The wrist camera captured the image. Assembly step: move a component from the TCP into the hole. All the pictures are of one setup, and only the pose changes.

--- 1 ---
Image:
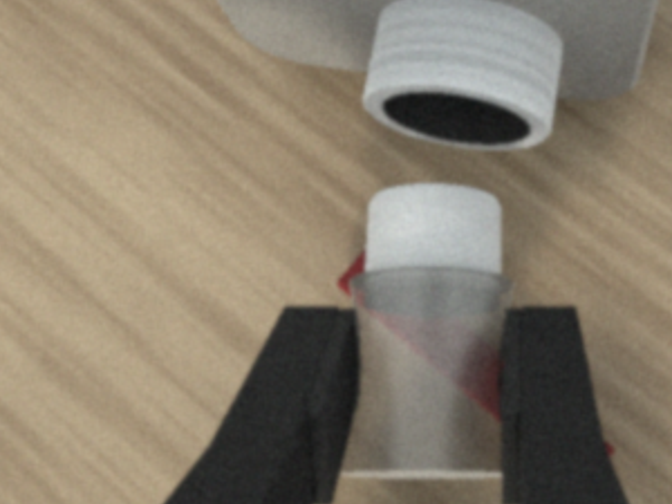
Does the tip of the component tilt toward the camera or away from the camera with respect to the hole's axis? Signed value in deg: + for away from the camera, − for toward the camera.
2

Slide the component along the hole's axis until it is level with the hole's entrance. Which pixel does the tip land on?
(448, 131)

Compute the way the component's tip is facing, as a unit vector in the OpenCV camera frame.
[0.00, -0.93, 0.36]

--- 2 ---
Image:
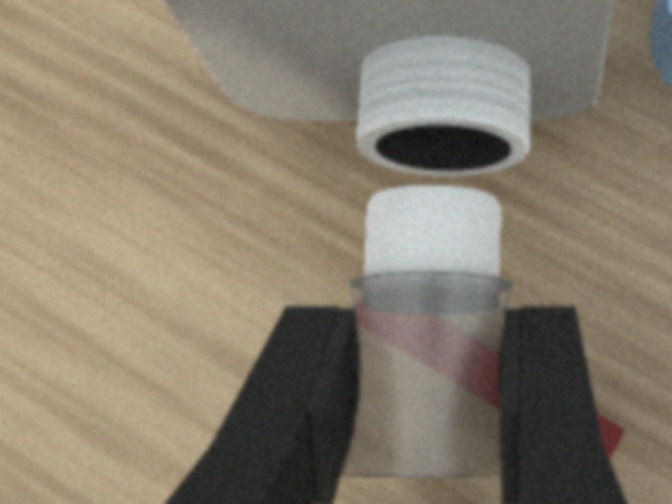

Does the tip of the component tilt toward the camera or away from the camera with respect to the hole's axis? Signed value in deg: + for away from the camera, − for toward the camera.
-4

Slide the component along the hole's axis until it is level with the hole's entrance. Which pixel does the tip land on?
(437, 123)

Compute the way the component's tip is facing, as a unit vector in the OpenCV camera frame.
[0.00, -0.95, 0.31]
